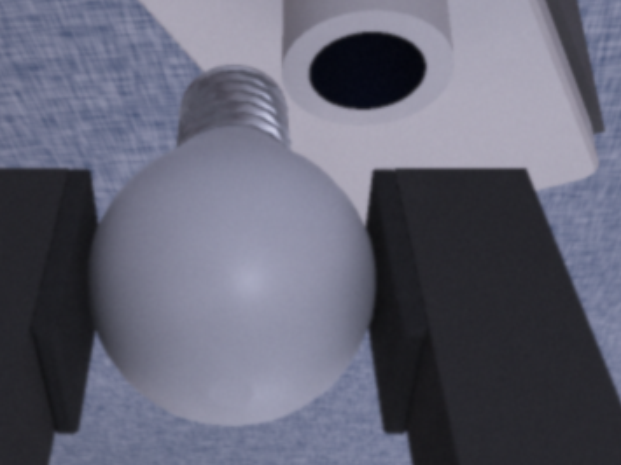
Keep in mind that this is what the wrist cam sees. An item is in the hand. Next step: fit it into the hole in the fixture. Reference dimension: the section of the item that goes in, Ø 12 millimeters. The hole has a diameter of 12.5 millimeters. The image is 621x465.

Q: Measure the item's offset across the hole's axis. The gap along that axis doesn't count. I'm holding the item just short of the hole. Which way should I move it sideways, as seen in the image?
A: Right.

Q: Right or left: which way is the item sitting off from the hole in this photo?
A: left

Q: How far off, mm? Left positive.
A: 14.3 mm

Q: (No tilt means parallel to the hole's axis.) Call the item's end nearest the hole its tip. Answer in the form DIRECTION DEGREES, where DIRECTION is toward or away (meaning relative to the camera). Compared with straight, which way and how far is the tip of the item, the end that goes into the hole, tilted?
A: away 18

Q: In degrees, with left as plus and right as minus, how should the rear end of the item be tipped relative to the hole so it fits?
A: +3°

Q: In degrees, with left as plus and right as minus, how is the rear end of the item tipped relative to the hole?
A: -3°

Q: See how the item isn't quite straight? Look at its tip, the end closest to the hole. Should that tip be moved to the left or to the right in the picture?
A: Right

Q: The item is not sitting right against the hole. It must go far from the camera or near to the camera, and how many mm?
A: Near to the camera, by 2.3 mm.

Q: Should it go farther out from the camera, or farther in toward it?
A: Farther in toward the camera, 2.3 mm.

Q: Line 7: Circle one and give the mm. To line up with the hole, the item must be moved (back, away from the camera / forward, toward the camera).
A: Forward, toward the camera, 2.3 mm
